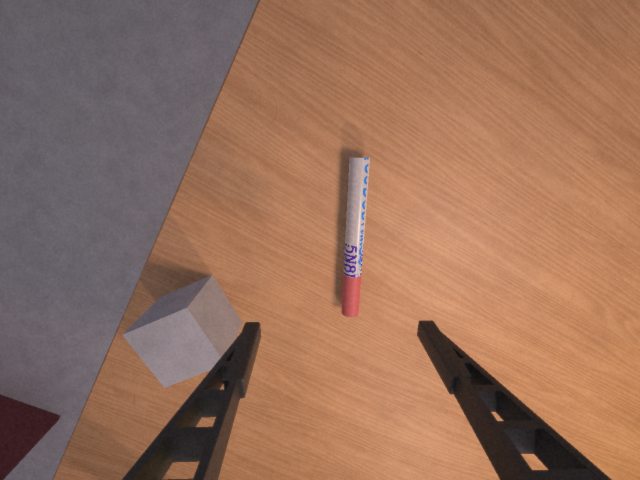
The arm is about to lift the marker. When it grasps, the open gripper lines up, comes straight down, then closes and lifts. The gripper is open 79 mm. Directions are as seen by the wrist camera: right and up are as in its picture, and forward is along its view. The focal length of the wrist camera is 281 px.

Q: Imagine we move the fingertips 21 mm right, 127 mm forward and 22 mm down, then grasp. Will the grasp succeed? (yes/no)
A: yes
